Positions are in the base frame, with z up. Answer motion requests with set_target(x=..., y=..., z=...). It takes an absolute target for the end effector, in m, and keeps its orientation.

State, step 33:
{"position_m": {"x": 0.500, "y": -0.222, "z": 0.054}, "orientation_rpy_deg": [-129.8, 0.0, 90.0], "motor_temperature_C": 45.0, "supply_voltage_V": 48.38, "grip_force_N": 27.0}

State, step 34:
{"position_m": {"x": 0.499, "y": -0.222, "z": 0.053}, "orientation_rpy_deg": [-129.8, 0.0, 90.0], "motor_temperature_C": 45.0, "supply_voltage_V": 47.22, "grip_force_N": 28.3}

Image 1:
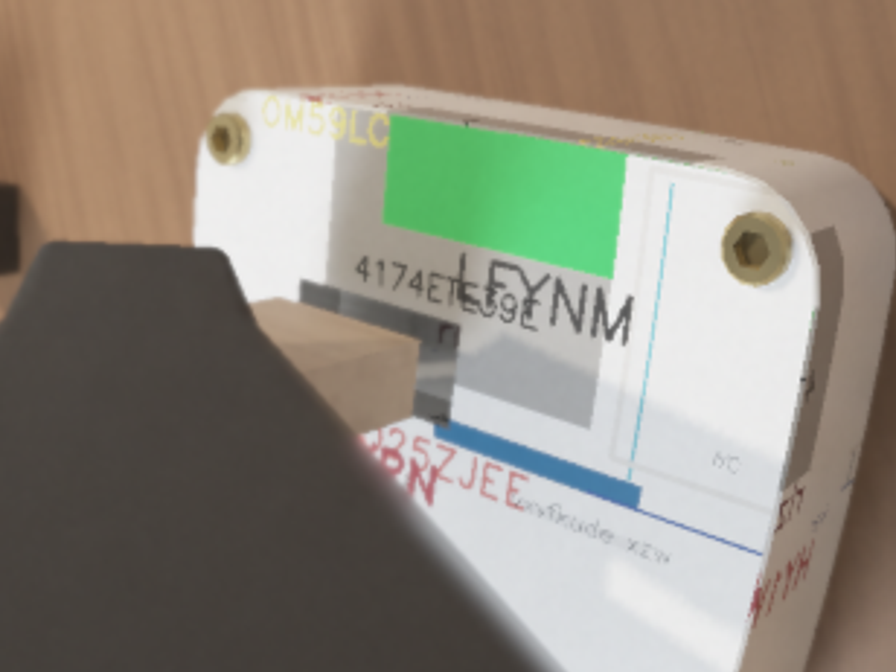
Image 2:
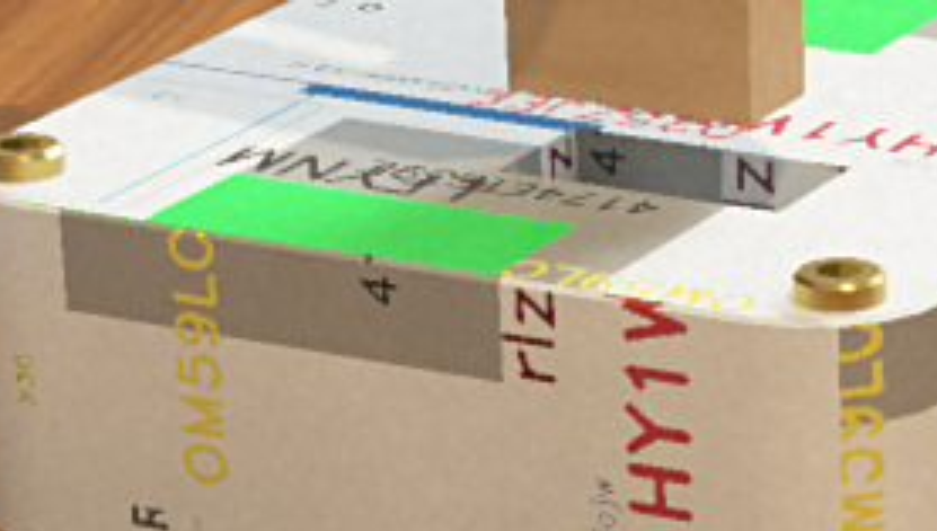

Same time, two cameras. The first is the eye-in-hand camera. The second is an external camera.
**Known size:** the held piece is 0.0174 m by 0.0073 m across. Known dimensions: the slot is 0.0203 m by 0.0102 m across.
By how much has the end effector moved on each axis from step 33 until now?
{"x": -0.001, "y": 0.000, "z": -0.001}
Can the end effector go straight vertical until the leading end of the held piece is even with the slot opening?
set_target(x=0.499, y=-0.222, z=0.048)
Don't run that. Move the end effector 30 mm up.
set_target(x=0.499, y=-0.222, z=0.083)
